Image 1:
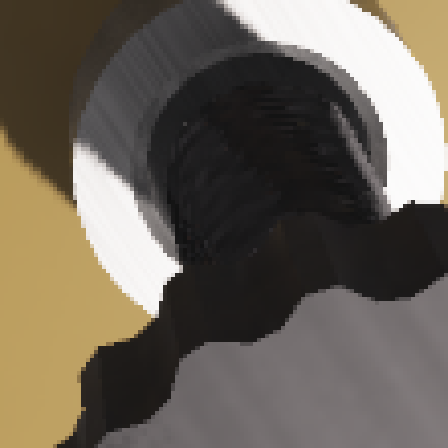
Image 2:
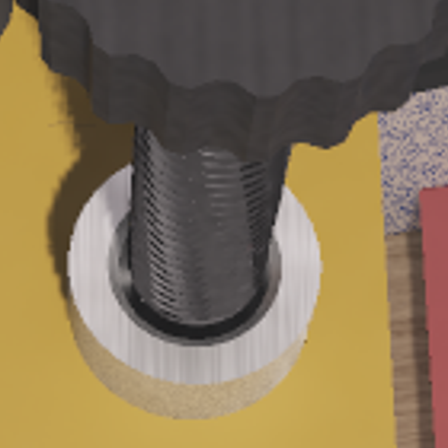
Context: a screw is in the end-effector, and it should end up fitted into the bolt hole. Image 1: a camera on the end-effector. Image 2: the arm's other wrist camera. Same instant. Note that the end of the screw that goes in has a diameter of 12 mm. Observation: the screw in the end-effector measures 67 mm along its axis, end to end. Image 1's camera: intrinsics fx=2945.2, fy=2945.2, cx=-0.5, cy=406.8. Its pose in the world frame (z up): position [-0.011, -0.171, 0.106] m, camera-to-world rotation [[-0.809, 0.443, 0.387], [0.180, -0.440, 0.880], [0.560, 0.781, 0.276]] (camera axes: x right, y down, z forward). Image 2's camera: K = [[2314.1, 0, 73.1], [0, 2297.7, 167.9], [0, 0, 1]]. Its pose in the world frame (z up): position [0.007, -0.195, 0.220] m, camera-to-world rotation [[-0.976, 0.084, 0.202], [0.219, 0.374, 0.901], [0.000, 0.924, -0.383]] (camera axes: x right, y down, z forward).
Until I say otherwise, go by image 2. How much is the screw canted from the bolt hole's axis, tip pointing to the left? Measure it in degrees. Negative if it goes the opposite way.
0
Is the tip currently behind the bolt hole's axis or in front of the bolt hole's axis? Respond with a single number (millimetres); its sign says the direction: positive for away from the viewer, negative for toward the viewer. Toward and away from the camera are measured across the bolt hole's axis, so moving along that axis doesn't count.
-0.4
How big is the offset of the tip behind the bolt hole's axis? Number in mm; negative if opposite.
-0.4
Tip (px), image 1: [265, 177]
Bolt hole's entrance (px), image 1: [259, 167]
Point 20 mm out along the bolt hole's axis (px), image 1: [292, 265]
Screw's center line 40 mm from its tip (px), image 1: [340, 406]
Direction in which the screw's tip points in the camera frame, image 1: [0.00, -0.33, 0.94]
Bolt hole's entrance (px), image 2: [194, 264]
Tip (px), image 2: [195, 263]
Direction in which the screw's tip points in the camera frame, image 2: [0.00, 0.38, 0.92]
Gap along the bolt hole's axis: 1.2 mm
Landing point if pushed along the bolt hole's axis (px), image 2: [195, 268]
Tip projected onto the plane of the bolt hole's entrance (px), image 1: [263, 172]
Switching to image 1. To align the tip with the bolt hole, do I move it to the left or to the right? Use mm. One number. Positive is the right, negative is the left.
-0.1
